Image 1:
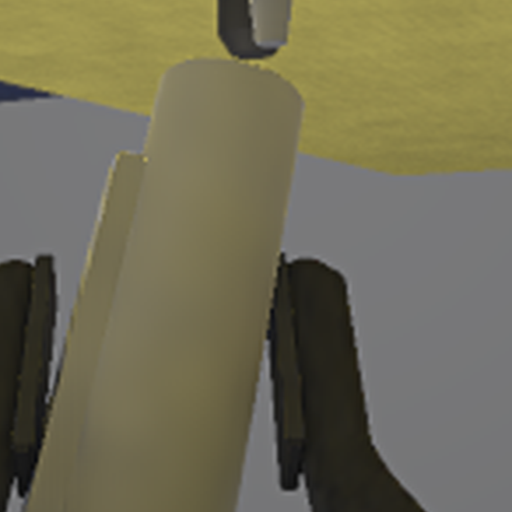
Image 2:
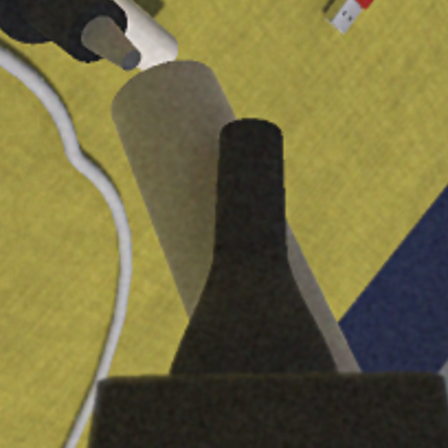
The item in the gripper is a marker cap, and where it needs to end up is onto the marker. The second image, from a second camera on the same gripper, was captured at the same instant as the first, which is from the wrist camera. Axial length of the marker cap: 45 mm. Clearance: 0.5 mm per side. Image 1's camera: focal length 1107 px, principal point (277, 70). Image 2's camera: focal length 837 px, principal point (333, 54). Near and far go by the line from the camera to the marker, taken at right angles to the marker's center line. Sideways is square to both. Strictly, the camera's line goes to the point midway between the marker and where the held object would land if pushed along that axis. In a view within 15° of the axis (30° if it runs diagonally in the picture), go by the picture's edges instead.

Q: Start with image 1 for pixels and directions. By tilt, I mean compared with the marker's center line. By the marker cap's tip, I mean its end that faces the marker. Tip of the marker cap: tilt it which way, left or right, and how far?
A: 10° to the left
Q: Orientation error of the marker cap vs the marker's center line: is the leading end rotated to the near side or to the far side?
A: Far side
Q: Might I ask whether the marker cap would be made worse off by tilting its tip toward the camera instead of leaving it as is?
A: No
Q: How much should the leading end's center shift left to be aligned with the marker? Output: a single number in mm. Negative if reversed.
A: -3.6
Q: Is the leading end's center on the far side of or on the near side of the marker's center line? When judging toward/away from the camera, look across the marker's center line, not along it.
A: Far side
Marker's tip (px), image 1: (271, 43)
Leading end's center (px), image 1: (232, 94)
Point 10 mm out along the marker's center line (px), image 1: (272, 153)
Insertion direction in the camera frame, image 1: [-0.01, -0.98, 0.20]
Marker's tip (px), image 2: (131, 60)
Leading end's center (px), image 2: (164, 96)
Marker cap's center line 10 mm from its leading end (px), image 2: (192, 160)
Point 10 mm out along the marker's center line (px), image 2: (182, 102)
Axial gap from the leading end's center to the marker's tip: 4.4 mm
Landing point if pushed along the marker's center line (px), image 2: (142, 78)
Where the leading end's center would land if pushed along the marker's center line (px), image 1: (232, 46)
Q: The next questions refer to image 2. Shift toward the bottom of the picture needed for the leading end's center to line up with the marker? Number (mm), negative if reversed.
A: -0.8
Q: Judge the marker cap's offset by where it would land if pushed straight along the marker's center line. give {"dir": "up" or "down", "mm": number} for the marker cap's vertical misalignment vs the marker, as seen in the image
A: {"dir": "down", "mm": 0.8}
